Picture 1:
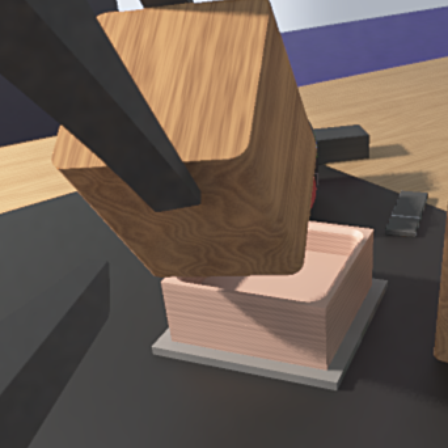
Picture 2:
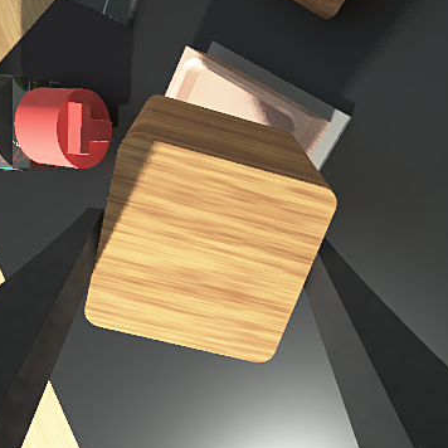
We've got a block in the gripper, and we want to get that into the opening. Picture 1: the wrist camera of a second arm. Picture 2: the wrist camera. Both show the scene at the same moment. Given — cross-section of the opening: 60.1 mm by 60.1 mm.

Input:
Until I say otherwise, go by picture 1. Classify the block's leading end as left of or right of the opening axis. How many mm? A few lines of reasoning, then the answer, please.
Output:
Leading end at (234, 206), opening at (273, 254)
Gap along the axis ≈ 28.7 mm
Pushed straight in, it lands at (241, 273)
Its miss has a component of 33.6 px left
Scale that way ≈ 2.43 px/mm
Offset = 33.6 / 2.43 = 13.8 mm
So: Left, 13.8 mm
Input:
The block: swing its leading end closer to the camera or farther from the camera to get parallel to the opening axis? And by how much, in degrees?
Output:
Closer, 31 degrees
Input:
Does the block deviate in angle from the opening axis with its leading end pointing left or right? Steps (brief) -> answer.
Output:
Leading end at (234, 206)
50 mm back along its center line: (184, 117)
If it were straight, that would be at (220, 69)
The difference has a component of 37.4 px left
At about 3.1 px/mm, that's 37.4 / 3.1 = 12.1 mm
Its tail end leans asin(12.1 / 50) = 14° that way, so its leading end points right
So: Right
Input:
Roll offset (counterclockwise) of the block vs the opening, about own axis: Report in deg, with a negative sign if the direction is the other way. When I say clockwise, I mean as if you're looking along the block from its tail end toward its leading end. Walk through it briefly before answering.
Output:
Across its leading end, its midline runs from (162, 209) to (310, 203)
Matched to the opening, that would run from (165, 198) to (308, 215)
So it's rolled about 10° counterclockwise
So: 10
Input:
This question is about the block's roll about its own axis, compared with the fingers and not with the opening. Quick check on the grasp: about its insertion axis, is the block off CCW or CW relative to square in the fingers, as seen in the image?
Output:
CW
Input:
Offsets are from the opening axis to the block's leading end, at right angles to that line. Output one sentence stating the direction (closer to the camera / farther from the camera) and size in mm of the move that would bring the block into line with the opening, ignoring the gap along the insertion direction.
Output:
Move it 14.2 mm farther from the camera.
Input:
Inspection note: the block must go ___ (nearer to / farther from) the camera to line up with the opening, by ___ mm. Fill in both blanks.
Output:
Farther from, 14.2 mm
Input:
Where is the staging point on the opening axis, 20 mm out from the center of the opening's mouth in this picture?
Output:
(270, 210)
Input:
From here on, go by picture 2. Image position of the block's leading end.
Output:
(204, 186)
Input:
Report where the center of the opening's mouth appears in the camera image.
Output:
(210, 150)
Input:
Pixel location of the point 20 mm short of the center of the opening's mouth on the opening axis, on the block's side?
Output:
(187, 149)
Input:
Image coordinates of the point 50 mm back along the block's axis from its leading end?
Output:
(204, 237)
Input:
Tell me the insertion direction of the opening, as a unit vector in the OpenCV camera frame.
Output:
[0.50, -0.15, 0.85]
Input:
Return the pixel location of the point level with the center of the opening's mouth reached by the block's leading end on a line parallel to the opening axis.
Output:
(235, 184)
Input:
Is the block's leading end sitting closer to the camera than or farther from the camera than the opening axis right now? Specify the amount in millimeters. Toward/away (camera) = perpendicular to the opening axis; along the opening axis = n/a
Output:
Closer, 13.0 mm
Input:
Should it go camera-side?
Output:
No.
